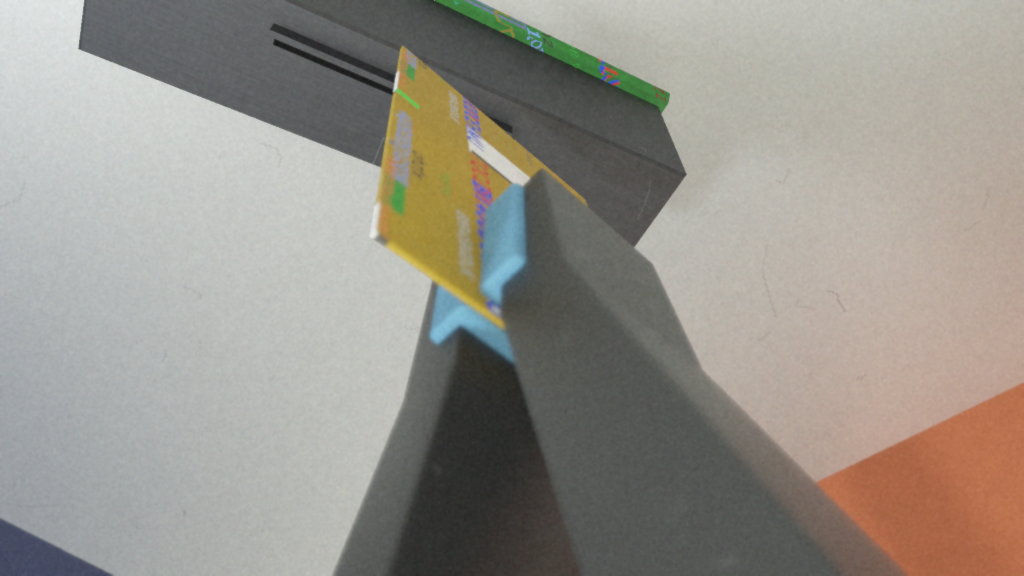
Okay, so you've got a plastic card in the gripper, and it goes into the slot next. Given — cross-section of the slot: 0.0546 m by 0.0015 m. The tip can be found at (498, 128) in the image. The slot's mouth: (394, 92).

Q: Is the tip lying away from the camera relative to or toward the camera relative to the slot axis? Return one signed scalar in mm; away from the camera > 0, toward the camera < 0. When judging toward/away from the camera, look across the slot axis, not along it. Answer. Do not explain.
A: 1.9

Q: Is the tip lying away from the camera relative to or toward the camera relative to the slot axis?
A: Away

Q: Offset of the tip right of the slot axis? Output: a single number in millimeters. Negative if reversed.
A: 23.9

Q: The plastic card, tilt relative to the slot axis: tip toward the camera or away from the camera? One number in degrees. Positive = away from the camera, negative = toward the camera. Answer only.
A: 8

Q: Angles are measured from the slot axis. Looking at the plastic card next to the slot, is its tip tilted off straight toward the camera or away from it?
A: Its tip is tilted off away from the camera.

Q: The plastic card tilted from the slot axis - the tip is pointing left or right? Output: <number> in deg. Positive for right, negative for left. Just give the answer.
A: -3

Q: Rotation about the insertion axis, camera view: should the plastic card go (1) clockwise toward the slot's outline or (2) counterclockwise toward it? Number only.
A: 2

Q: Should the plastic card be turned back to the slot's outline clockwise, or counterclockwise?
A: counterclockwise

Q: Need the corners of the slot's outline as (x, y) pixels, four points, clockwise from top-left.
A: (278, 40), (501, 135), (498, 140), (276, 46)

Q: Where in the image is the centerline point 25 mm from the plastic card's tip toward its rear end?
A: (508, 171)

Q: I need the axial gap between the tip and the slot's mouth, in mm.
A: 7.6 mm

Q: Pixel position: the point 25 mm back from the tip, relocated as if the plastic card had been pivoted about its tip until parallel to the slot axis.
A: (500, 187)

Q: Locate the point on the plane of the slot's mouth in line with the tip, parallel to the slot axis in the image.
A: (498, 113)
